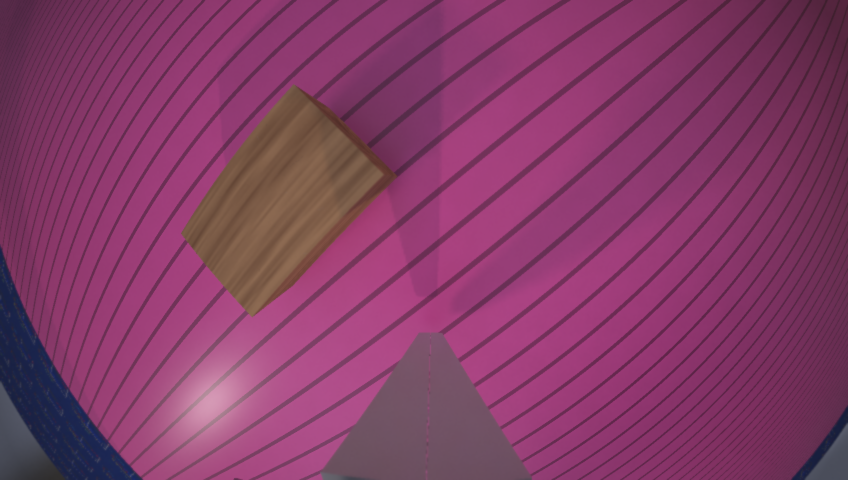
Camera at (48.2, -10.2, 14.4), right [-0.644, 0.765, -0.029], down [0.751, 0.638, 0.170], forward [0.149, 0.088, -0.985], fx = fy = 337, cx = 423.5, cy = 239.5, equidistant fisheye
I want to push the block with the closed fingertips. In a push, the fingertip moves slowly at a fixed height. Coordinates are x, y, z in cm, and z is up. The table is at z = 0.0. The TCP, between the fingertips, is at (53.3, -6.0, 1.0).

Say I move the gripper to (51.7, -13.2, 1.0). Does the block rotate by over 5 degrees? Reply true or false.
true

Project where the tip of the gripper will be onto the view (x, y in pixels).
(323, 201)

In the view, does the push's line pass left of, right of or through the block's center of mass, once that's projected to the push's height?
Right of it

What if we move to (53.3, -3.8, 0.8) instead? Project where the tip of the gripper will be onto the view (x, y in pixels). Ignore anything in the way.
(466, 362)

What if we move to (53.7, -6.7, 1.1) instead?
(412, 335)

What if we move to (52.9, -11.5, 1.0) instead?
(336, 251)

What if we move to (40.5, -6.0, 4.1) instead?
(660, 104)
